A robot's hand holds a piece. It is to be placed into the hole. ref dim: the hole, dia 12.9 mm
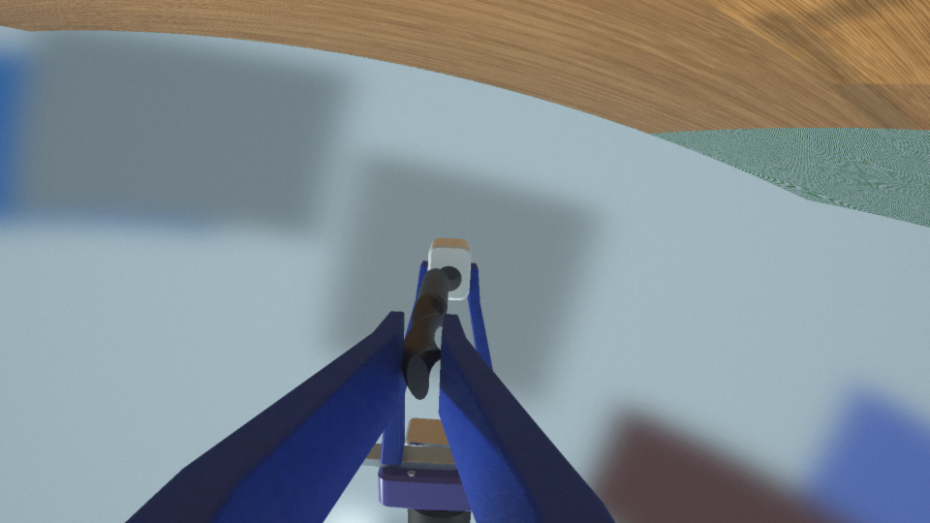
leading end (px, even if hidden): (436, 280)
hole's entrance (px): (448, 278)
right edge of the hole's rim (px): (461, 278)
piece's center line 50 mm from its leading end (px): (430, 309)
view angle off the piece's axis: 13°
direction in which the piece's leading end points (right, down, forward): [-0.02, -0.19, 0.98]
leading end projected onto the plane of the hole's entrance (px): (436, 278)
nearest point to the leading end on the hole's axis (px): (448, 281)

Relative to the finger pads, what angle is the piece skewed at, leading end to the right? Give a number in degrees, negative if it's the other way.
0

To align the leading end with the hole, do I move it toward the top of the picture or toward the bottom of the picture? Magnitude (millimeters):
down, 0.3 mm

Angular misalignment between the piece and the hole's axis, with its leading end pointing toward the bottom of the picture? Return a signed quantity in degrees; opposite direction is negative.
-1

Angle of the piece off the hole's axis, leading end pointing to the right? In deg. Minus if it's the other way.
0
